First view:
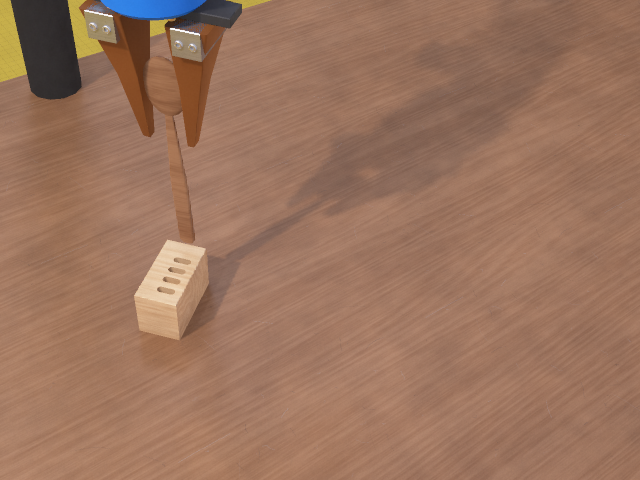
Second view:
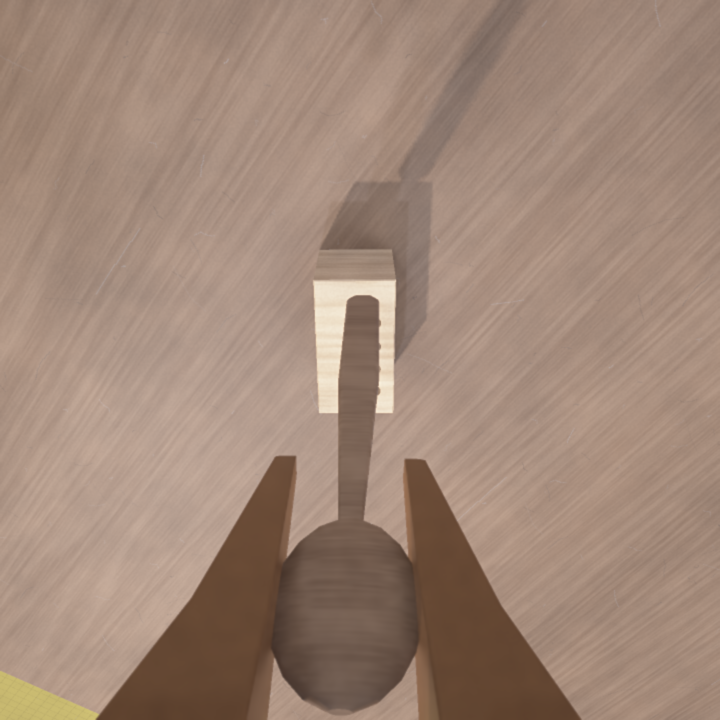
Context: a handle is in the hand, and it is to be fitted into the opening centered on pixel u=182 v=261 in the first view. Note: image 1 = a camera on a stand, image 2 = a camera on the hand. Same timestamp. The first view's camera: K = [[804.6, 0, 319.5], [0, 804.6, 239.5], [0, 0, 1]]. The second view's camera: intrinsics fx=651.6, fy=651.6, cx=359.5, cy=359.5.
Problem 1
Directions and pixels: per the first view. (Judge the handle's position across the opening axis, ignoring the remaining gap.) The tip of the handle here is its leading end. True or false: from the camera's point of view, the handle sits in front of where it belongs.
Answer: False

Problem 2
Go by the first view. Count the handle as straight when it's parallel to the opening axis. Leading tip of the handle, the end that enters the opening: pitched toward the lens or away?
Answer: Away

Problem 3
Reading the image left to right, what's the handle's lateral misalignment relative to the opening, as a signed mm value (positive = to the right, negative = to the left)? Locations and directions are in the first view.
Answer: +5.2 mm

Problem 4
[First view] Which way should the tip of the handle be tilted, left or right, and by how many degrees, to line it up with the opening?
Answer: Left, 3 degrees

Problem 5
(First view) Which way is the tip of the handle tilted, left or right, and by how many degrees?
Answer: Right, 3 degrees
